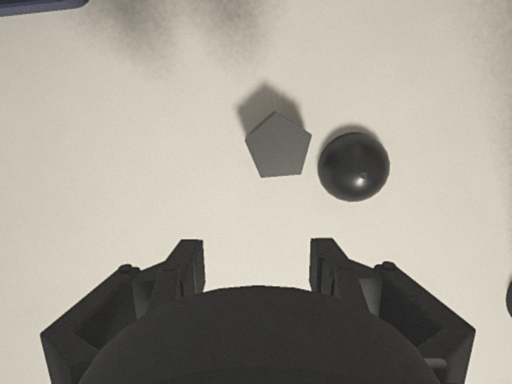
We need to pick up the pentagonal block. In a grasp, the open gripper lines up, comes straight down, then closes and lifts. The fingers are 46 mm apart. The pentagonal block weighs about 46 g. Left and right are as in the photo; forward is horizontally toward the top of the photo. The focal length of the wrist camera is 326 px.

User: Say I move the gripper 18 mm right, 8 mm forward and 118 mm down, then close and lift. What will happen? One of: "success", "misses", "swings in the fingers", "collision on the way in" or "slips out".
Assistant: success

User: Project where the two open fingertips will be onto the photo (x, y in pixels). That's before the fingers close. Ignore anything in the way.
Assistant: (249, 177) and (308, 177)

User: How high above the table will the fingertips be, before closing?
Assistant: 24 mm

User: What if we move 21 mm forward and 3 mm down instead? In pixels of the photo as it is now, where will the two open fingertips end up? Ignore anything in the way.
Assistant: (203, 213) and (310, 212)

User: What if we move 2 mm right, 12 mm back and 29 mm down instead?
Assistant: (217, 254) and (303, 253)

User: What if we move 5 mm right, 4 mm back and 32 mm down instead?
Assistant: (222, 238) and (308, 237)

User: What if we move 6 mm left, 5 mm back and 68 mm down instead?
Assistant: (211, 216) and (282, 215)
